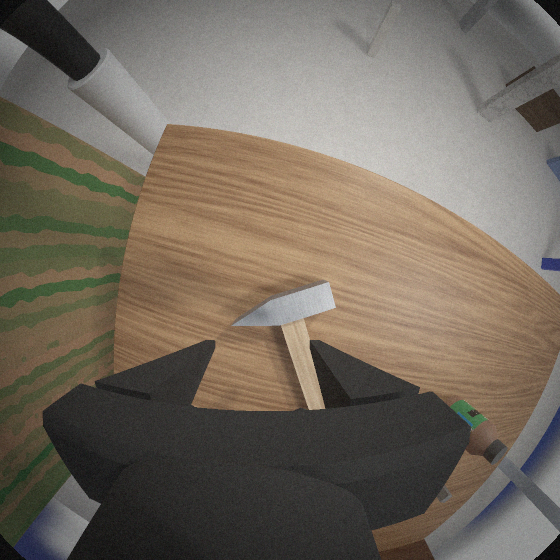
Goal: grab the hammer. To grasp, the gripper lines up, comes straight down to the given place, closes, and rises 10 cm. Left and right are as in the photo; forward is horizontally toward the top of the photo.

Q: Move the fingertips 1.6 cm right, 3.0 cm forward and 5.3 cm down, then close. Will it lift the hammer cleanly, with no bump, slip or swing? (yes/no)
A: no

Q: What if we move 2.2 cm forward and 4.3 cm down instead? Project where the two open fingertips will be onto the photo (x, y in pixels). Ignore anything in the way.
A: (225, 302) and (303, 301)

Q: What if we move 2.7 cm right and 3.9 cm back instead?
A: (253, 390) and (340, 387)

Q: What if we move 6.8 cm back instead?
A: (223, 417) and (305, 417)

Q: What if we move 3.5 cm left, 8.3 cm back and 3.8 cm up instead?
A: (173, 454) and (261, 463)

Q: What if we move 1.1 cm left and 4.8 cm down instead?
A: (216, 324) and (290, 324)

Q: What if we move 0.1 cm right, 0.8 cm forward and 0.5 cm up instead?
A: (214, 335) and (312, 335)

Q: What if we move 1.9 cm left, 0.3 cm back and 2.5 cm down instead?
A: (200, 335) and (281, 336)

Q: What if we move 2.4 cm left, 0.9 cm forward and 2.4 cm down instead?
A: (194, 322) and (275, 323)
